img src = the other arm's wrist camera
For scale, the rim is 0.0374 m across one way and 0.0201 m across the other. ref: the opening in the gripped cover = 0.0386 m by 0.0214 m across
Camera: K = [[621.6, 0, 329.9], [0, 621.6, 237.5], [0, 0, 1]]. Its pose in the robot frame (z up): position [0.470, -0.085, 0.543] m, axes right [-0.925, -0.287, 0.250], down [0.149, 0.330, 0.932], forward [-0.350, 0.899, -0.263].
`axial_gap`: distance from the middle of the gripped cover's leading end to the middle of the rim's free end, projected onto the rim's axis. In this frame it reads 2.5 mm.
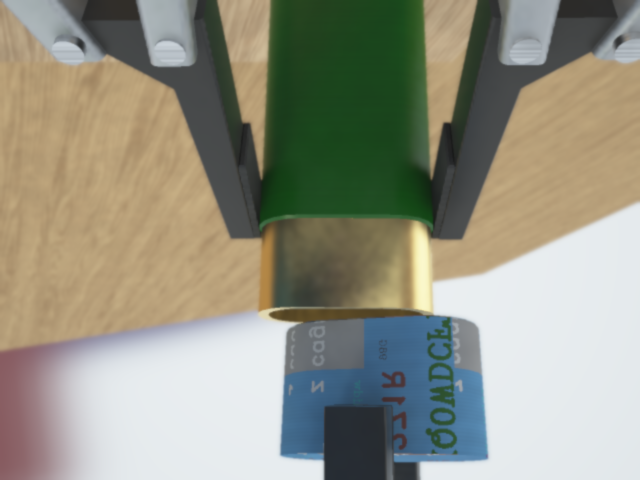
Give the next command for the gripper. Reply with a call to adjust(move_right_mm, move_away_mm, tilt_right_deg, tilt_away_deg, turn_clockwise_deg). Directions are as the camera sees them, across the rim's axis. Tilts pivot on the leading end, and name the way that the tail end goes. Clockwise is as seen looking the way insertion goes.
adjust(-7.6, -5.6, 0, 6, 14)

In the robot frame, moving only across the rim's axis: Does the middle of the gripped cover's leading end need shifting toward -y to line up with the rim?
yes

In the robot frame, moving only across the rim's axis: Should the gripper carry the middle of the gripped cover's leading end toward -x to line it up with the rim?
no

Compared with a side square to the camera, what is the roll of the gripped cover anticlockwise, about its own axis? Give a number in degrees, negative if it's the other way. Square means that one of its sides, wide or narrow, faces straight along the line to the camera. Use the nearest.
+11.2

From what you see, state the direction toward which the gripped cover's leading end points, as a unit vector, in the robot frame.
[-0.29, 0.04, -0.96]

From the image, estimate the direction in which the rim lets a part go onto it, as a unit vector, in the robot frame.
[-0.26, -0.05, -0.97]

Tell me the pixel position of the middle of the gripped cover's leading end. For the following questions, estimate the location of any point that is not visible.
(380, 332)

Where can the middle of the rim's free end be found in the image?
(345, 316)

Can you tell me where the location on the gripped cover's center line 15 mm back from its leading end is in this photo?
(381, 401)

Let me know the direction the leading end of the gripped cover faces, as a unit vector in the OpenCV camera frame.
[0.02, -0.92, 0.39]

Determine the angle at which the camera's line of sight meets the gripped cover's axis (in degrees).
75.7°

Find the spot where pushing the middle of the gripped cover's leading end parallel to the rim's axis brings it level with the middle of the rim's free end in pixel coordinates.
(380, 320)
